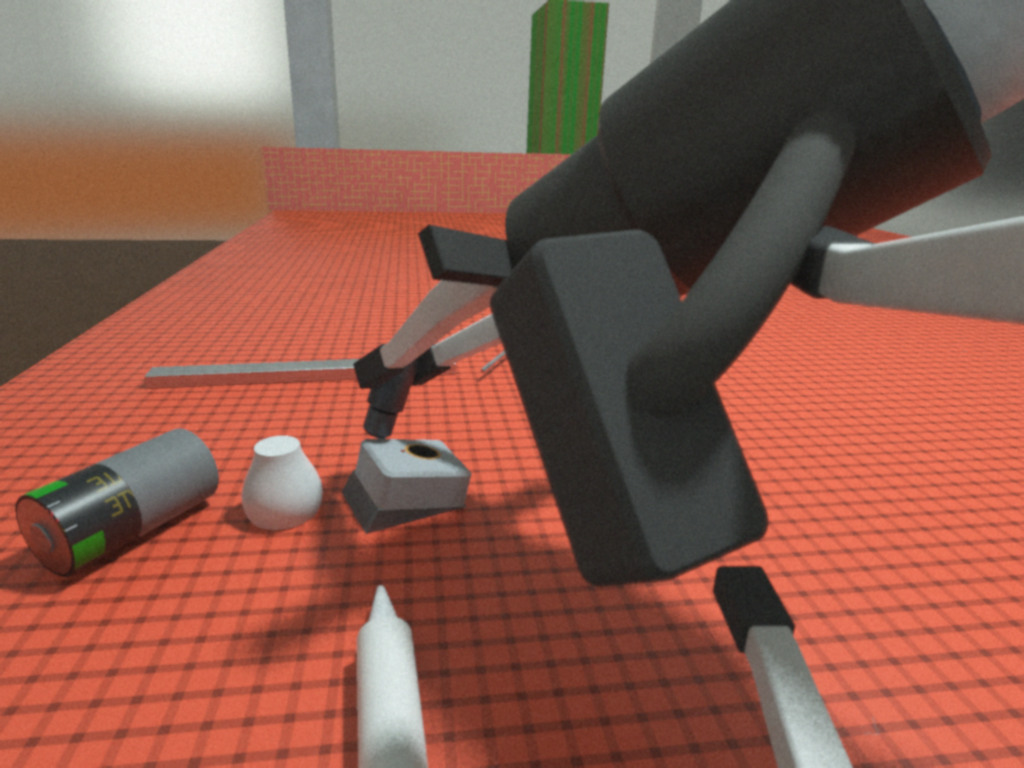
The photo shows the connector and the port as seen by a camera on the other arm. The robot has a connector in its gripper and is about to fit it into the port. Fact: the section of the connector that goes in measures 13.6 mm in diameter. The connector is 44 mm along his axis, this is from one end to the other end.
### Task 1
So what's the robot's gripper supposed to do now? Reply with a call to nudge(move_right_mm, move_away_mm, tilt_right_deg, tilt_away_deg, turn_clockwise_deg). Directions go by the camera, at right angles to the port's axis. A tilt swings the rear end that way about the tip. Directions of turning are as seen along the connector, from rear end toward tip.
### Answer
nudge(21.9, -4.3, -5, -4, 0)
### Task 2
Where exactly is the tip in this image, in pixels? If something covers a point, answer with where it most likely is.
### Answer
x=375, y=434
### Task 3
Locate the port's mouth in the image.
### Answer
x=422, y=451
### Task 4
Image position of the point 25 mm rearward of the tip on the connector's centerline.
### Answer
x=392, y=382
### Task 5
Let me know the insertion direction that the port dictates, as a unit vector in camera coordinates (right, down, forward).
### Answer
[-0.24, 0.94, 0.25]
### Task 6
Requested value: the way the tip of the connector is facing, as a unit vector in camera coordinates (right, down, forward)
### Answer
[-0.32, 0.93, 0.16]
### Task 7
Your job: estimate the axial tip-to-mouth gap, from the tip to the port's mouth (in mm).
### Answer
2.0 mm
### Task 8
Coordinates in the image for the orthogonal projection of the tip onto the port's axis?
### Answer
x=423, y=447
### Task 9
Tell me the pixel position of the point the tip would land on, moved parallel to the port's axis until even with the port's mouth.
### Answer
x=375, y=438
